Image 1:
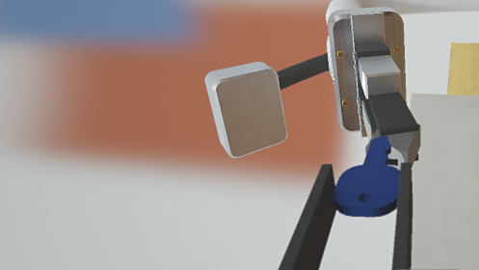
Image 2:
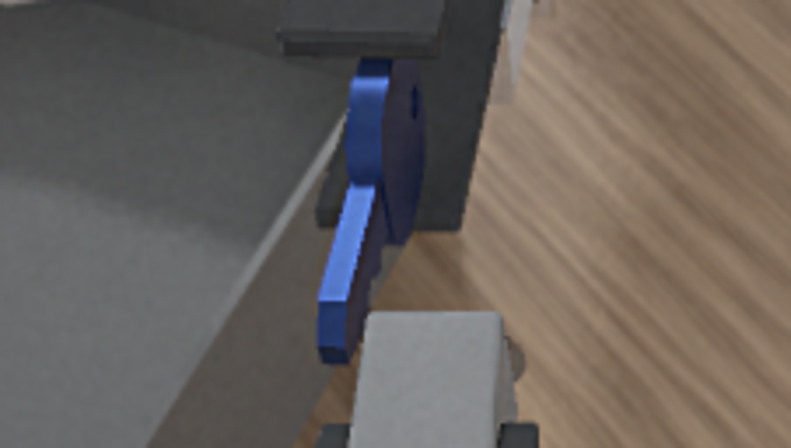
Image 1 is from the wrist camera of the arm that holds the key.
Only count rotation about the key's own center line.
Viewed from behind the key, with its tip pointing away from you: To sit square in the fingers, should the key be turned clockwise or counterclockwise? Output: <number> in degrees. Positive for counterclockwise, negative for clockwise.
0
